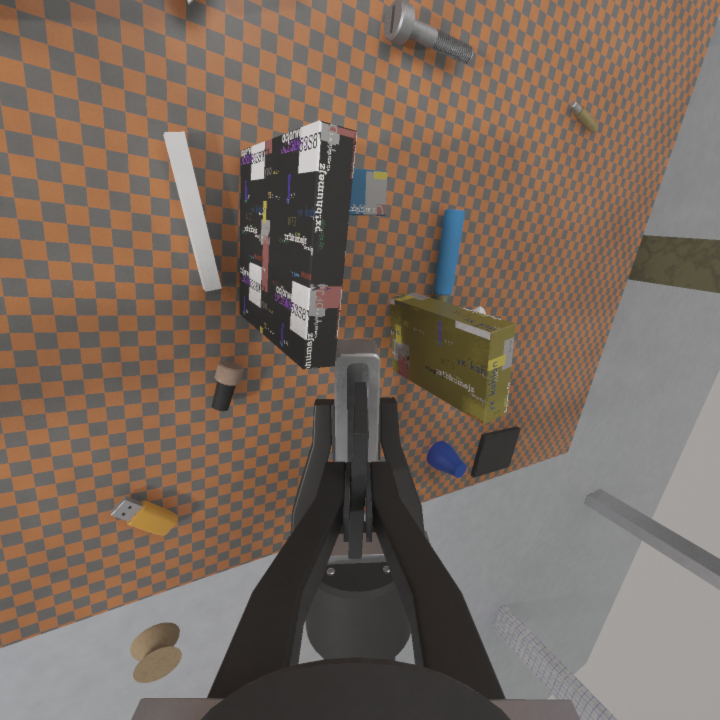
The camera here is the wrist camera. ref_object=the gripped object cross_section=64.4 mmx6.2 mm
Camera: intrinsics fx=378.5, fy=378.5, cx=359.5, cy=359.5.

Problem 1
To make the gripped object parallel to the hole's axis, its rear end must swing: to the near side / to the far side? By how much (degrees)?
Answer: 0°

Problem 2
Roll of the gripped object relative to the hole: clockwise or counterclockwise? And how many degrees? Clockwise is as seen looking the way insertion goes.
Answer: Clockwise, 2°

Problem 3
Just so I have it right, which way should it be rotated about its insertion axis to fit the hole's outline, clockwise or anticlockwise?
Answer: Anticlockwise

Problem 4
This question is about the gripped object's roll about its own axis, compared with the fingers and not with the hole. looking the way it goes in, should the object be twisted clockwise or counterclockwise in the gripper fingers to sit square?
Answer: counterclockwise

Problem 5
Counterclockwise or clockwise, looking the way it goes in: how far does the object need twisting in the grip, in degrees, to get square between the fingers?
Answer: counterclockwise, 2 degrees

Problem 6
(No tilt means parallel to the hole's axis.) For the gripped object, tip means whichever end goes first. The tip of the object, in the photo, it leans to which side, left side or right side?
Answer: right

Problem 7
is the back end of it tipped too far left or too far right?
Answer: left

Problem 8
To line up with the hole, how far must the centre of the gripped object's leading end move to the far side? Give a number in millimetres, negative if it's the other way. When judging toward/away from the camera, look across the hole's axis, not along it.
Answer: -7.5
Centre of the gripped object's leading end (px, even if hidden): (358, 435)
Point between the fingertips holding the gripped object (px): (358, 473)
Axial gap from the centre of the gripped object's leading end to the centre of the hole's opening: 0.3 mm
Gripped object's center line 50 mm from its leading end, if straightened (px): (362, 495)
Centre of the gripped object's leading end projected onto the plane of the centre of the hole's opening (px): (358, 434)
